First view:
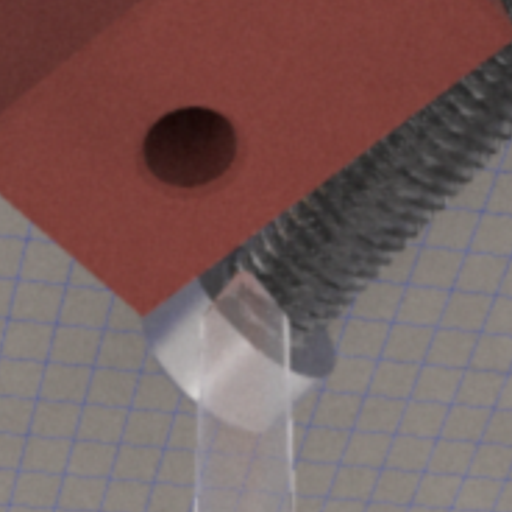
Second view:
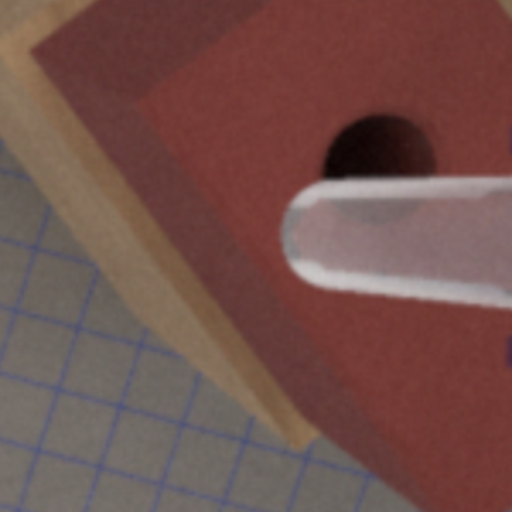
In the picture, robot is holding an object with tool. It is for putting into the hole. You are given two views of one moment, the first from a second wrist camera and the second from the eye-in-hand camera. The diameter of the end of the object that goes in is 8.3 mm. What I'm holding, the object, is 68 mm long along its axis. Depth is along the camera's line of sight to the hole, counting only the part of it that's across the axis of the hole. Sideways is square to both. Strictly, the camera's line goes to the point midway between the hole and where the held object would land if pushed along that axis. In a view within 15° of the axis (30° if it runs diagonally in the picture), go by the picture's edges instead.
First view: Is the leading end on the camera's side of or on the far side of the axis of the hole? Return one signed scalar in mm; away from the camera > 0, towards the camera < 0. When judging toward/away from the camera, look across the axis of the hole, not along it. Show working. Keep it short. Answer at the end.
The first view: leading end at (244, 280), hole at (191, 152)
The second view: leading end at (304, 233), hole at (382, 171)
Let g be the gap along the axis, d the offset away from the first view's camera, and s the offset to the right in the first view
s ≈ 2.0 mm
In the first view it looks 13.2 mm out along the axis: 0.57 g + 0.82 d - 0.01 s = 13.2
In the second view it looks -3.3 mm out along the axis: 0.35 g - 0.78 d + 0.51 s = -3.3
Solving: g = 9.3 mm, d = 9.7 mm
Final answer: 9.7
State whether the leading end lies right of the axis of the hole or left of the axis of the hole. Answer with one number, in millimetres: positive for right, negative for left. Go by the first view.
2.0
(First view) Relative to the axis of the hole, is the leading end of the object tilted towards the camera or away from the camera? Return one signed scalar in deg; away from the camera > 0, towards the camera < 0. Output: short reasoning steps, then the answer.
If it were straight, the object would be seen about 38° from end-on
It's seen about 37° from end-on
Its back end leans 38 - 37 = 1° towards the camera, so its leading end points away from the camera
Final answer: 1
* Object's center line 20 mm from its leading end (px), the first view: (244, 416)
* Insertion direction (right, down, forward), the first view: [-0.16, -0.60, 0.78]
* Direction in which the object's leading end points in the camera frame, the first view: [0.00, -0.60, 0.80]
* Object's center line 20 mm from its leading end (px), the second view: (394, 237)
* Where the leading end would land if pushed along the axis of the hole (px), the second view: (269, 214)
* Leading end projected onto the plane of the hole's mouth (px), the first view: (230, 224)
